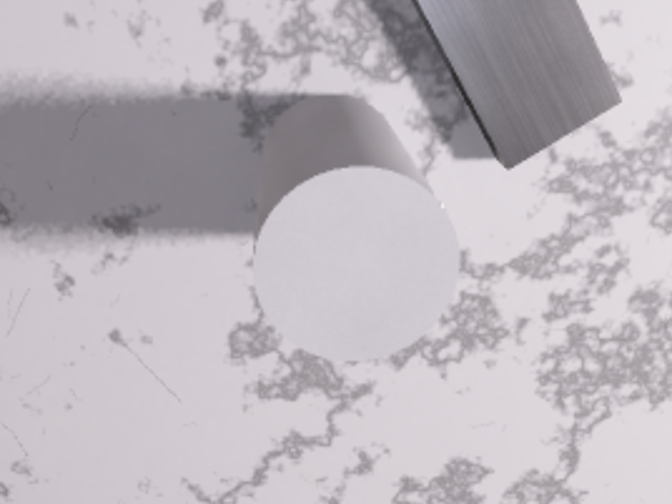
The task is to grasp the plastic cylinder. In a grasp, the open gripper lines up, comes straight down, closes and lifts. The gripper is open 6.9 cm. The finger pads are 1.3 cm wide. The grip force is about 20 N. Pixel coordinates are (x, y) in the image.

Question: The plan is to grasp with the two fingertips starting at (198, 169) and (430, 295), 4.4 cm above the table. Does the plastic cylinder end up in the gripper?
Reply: Yes.
